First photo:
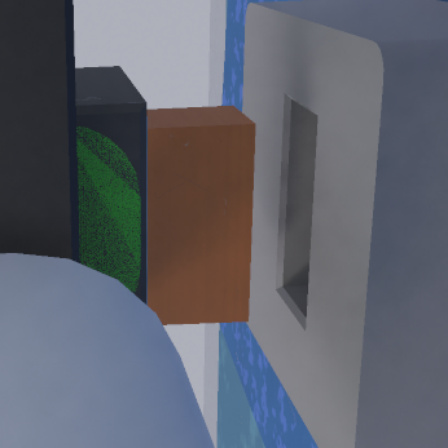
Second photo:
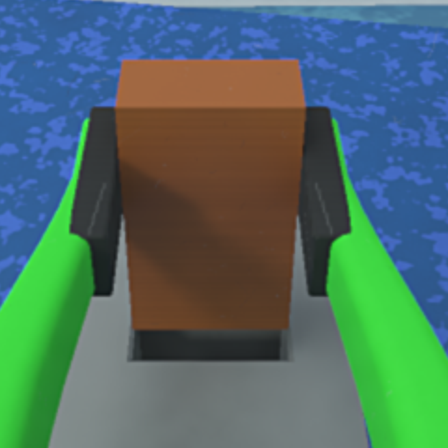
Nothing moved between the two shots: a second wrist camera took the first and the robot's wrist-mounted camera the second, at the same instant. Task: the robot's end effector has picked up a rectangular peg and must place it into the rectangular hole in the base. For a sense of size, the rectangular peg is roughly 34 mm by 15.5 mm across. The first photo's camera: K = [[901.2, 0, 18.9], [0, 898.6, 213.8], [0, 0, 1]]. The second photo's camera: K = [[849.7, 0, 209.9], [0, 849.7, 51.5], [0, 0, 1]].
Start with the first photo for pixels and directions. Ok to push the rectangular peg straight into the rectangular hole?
Yes. It's lined up and straight, so push it straight in.
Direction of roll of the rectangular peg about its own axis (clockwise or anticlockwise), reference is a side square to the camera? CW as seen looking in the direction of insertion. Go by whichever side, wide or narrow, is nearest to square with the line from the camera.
Clockwise
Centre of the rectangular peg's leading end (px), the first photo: (240, 212)
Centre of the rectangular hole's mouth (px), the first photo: (294, 209)
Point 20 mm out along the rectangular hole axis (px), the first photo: (177, 214)
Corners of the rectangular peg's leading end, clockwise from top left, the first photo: (233, 105), (255, 123), (248, 321), (228, 286)
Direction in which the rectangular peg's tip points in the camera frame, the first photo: [1.00, -0.04, -0.01]
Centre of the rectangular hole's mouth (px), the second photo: (210, 328)
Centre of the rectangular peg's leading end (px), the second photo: (210, 301)
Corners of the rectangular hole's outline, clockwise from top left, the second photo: (136, 299), (283, 299), (289, 358), (131, 358)
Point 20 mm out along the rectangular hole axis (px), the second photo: (210, 267)
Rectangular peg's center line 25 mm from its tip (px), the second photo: (210, 220)
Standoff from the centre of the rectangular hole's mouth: 9.2 mm
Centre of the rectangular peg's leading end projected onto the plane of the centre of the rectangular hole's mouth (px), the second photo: (210, 328)
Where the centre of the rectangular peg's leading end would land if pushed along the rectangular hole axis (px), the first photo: (294, 209)
